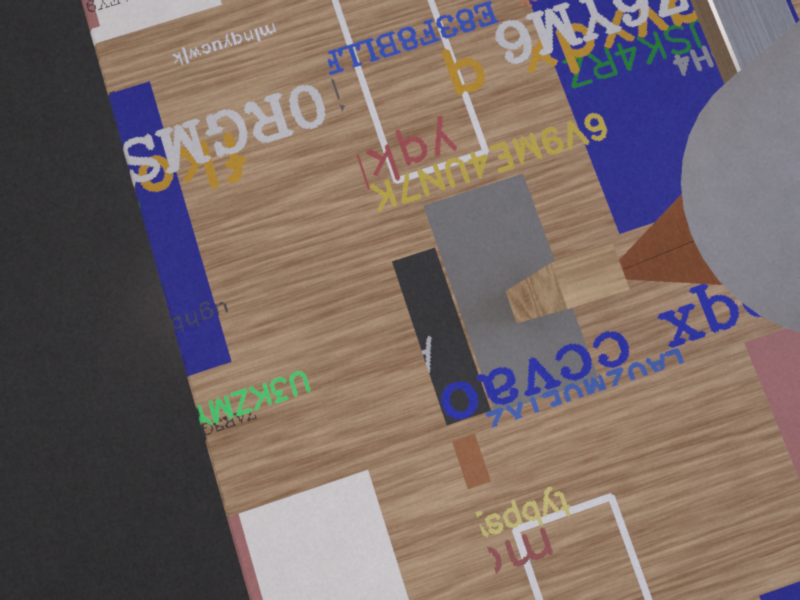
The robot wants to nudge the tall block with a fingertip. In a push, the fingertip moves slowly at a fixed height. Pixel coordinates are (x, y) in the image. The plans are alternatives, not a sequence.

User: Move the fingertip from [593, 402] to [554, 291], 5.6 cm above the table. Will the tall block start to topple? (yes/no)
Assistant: yes

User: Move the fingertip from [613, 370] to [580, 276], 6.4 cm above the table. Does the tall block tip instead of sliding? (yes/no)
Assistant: yes
